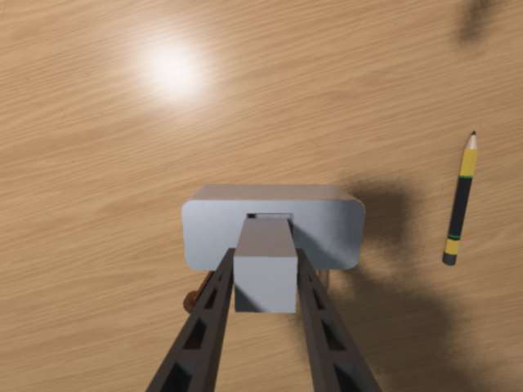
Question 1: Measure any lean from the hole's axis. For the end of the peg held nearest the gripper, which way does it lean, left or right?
left
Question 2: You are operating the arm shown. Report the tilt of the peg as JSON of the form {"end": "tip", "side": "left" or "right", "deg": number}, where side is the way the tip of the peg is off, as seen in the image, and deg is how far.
{"end": "tip", "side": "right", "deg": 2}
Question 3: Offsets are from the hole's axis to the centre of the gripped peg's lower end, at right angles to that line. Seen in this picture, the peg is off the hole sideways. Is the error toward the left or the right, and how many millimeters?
Toward the left, 3 mm
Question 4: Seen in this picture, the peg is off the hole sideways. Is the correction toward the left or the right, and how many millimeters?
Toward the right, 3 mm
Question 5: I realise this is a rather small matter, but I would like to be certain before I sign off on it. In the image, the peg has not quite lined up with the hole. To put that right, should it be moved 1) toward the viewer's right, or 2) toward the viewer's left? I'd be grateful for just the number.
1
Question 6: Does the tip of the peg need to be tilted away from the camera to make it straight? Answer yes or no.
no
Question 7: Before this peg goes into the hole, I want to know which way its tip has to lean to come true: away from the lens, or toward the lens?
Toward the lens
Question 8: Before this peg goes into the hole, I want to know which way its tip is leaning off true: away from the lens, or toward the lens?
Away from the lens
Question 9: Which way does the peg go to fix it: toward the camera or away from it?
Toward the camera, 1 mm.
